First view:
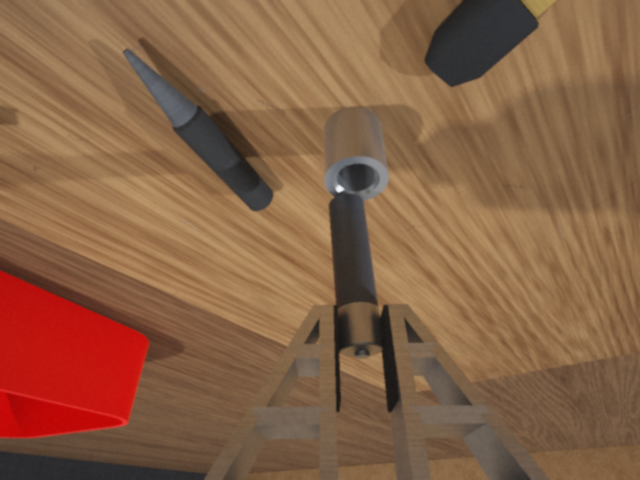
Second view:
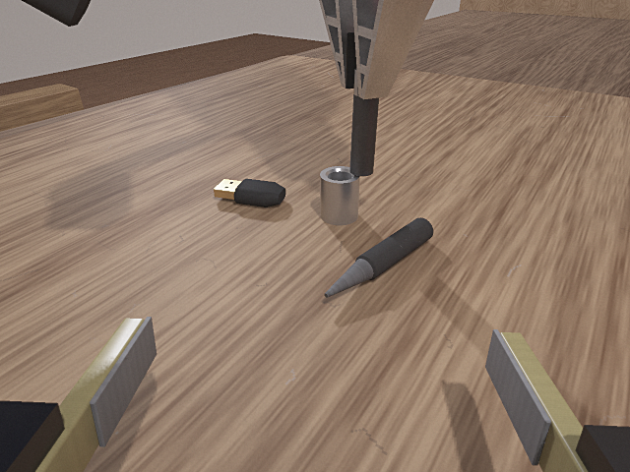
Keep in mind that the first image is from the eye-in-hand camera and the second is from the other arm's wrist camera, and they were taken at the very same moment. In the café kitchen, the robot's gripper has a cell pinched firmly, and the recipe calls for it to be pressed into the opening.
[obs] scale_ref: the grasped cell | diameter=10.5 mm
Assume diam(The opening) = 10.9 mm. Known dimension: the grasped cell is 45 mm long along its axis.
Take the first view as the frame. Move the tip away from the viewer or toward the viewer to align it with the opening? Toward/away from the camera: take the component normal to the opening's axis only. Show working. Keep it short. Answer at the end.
The first view: tip at [346, 204], opening at [356, 180]
The second view: tip at [361, 172], opening at [340, 174]
Let g be the gap along the axis, d the offset away from the first view's camera, and s the offset to the right in the first view
s ≈ -3.4 mm
In the first view it looks 6.5 mm out along the axis: 0.71 g + 0.7 d + 0.02 s = 6.5
In the second view it looks 9.5 mm across the axis (right is positive): 0.87 d - 0.48 s = 9.5
Solving: g = 0.3 mm, d = 9.0 mm
Answer: toward
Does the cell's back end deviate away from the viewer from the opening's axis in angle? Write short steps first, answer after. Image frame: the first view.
If it were straight, the cell would be seen about 49° from end-on
It's seen about 51° from end-on
Its back end leans 51 - 49 = 2° away from the viewer, so its tip points toward the viewer
Answer: yes
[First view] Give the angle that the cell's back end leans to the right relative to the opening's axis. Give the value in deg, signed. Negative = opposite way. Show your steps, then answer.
Tip at [346, 204]
30 mm back along its center line: [355, 296]
If it were straight, that would be at [351, 294]
The difference has a component of 4.5 px to the right
At about 3.99 px/mm, that's 4.5 / 3.99 = 1.1 mm
Its back end leans asin(1.1 / 30) = 2° that way, so its tip points to the left
Answer: 2
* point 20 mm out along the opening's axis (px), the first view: [361, 238]
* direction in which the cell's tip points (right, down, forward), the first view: [-0.05, -0.83, 0.56]
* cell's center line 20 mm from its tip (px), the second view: [364, 128]
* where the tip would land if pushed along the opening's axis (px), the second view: [361, 173]
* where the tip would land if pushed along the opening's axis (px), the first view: [346, 203]
